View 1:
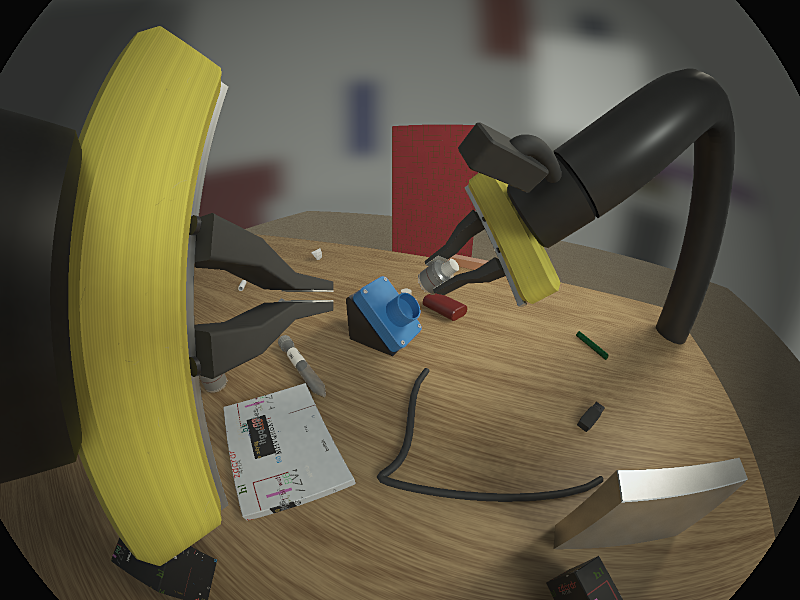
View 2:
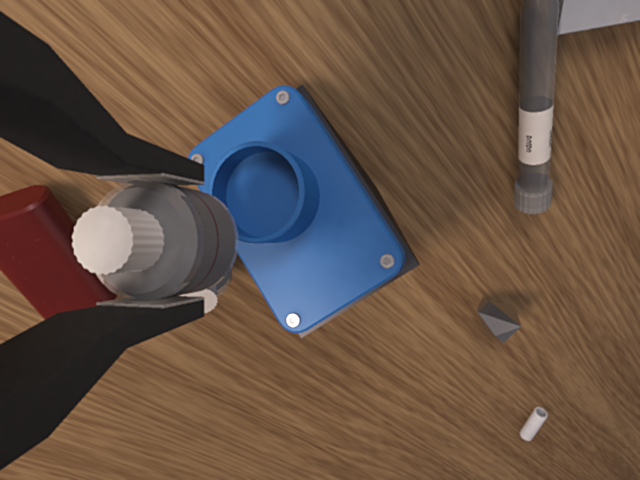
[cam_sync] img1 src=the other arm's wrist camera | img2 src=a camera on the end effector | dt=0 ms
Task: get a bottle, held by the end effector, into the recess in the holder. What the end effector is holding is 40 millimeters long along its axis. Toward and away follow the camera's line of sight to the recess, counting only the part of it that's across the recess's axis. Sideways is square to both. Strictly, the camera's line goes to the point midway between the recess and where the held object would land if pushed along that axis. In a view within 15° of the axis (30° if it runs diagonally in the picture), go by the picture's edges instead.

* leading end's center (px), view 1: (426, 284)
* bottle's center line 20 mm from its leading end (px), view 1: (439, 274)
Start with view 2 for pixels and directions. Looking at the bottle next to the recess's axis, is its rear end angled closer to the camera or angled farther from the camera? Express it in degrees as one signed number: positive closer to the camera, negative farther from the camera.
1
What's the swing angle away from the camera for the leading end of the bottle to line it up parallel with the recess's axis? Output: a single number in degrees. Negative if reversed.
-1
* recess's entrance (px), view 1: (409, 305)
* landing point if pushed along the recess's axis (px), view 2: (228, 240)
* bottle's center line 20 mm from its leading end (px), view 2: (155, 240)
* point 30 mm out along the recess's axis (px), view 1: (429, 292)
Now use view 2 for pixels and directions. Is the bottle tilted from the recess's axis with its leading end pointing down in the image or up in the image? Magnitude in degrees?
1° down
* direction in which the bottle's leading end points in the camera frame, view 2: [0.22, 0.01, 0.98]
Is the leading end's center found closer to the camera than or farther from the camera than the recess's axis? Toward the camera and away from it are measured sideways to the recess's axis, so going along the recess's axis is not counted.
farther
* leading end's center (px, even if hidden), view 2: (193, 241)
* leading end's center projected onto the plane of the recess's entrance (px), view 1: (412, 294)
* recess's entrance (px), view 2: (254, 192)
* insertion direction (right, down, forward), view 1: [-0.61, 0.45, 0.65]
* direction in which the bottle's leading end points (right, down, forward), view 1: [-0.60, 0.44, 0.66]
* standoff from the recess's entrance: 23.2 mm
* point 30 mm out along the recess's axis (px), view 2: (213, 182)
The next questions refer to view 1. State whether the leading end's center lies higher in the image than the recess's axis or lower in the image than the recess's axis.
higher
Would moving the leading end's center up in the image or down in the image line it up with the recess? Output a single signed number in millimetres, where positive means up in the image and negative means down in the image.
-8.8
